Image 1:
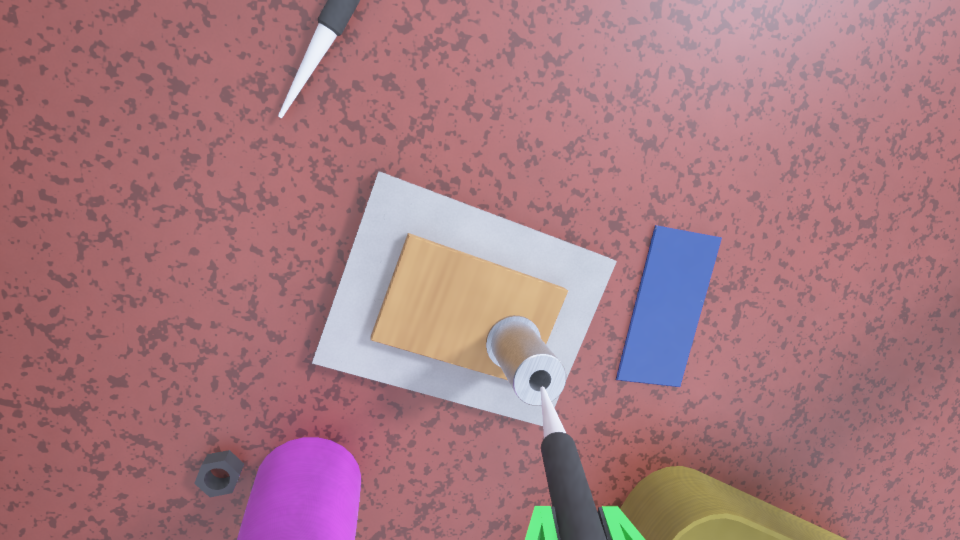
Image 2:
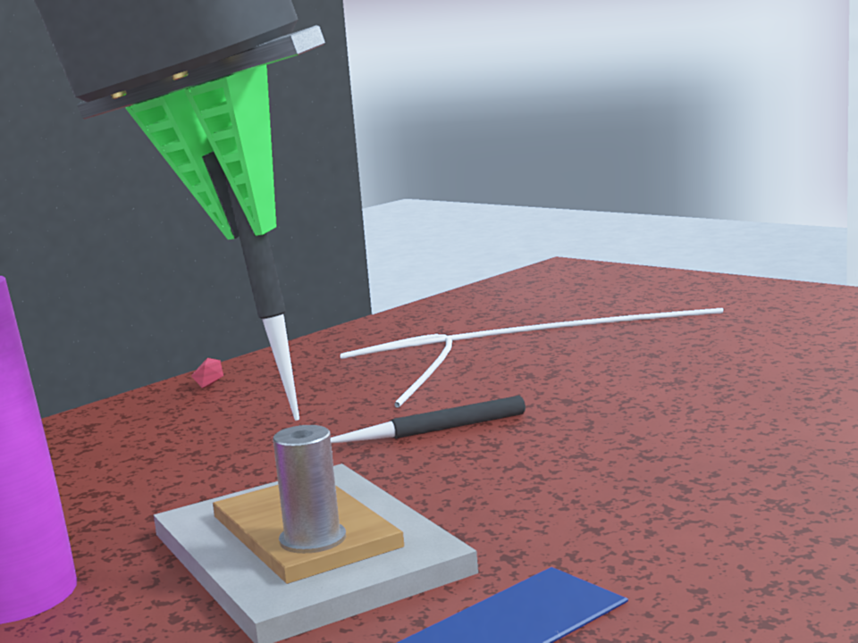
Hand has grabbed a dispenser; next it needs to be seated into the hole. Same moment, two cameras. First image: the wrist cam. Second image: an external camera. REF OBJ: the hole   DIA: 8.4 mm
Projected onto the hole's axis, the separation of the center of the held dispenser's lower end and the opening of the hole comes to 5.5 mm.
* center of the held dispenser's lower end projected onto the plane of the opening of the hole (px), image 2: [298, 434]
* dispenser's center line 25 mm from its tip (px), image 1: [551, 423]
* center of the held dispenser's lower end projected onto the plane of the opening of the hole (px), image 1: [537, 382]
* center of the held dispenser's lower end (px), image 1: [542, 388]
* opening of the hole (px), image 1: [540, 380]
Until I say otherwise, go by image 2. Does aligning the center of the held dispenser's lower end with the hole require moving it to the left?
no
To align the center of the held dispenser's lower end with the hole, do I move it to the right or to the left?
right
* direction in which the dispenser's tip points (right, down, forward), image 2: [0.21, 0.97, 0.12]
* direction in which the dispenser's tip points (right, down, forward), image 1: [0.00, -0.21, 0.98]
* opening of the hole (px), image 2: [301, 434]
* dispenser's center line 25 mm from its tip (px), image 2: [280, 351]
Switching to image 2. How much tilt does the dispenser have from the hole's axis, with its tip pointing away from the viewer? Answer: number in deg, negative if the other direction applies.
-8
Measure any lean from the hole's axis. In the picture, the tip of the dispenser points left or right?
right
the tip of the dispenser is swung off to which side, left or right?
right
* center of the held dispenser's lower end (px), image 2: [297, 419]
